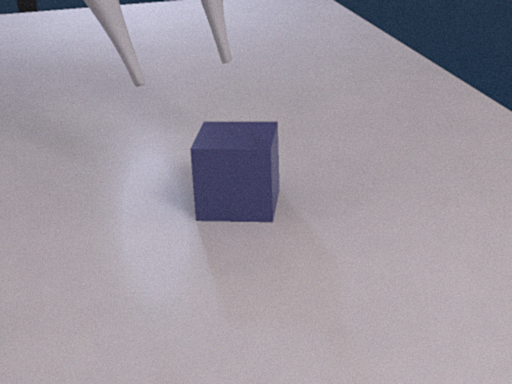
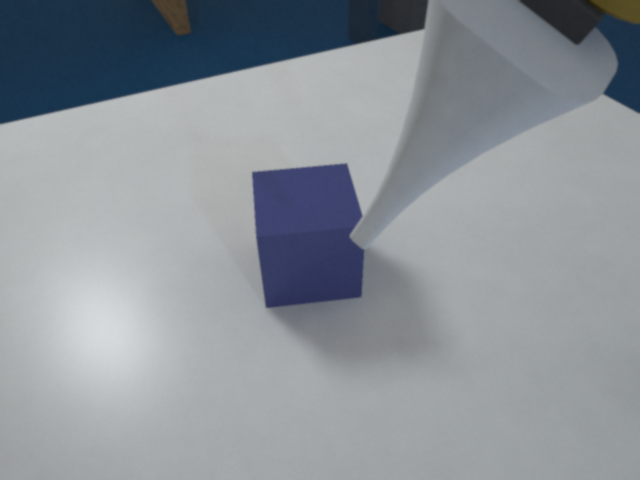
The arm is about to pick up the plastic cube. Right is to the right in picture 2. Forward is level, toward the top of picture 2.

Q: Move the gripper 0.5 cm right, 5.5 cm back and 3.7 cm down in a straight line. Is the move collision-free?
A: Yes.
